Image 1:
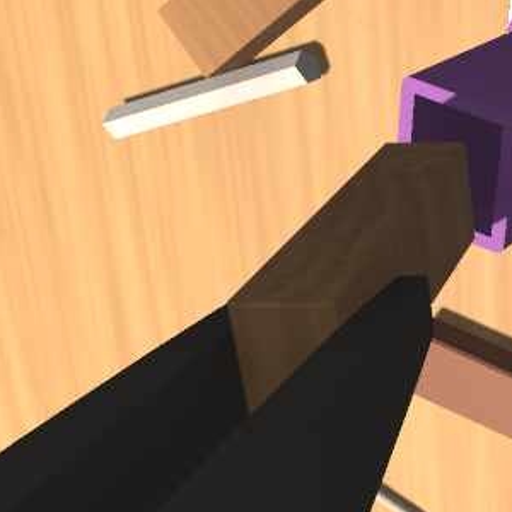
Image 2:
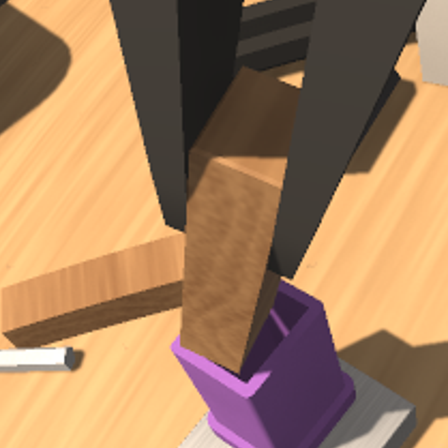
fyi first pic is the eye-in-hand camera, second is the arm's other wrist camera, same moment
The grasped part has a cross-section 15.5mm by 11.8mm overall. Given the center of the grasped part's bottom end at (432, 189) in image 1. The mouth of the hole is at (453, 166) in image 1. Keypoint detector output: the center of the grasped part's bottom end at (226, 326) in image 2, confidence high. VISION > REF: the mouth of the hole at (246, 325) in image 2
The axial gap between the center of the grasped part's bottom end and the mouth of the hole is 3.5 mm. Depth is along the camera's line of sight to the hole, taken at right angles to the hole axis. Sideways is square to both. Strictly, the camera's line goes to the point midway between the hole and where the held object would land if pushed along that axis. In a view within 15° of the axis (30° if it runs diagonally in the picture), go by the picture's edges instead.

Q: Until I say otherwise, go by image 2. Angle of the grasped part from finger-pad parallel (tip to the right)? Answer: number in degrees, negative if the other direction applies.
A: 0

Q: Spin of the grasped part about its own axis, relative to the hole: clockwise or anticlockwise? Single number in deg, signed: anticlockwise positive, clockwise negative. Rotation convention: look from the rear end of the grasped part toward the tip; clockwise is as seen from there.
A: 14

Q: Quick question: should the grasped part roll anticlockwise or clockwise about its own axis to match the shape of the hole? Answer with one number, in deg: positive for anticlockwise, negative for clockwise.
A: -14

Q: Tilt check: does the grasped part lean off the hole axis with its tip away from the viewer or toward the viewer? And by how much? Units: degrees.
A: 14 degrees away

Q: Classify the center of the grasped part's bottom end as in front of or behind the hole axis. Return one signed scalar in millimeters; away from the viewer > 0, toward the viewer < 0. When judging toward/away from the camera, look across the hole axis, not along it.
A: -0.6

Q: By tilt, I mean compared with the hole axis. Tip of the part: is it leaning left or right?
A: Left.

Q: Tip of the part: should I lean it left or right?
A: Right.
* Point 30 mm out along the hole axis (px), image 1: (326, 237)
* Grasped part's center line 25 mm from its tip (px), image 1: (384, 249)
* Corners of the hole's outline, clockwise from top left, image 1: (414, 93), (503, 126), (491, 237), (406, 204)
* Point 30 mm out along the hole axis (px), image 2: (201, 231)
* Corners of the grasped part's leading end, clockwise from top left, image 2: (216, 283), (269, 307), (237, 371), (183, 345)
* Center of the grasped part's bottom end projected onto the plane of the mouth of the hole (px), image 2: (231, 335)
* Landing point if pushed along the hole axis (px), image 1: (445, 182)

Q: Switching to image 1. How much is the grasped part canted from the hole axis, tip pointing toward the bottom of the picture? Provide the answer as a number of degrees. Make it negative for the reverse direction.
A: -9

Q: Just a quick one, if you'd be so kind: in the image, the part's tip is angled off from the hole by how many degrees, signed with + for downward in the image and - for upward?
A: -9°

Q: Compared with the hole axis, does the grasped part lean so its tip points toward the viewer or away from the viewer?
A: Away

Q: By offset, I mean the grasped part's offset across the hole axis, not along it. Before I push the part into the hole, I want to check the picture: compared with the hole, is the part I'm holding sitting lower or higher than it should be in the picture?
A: lower
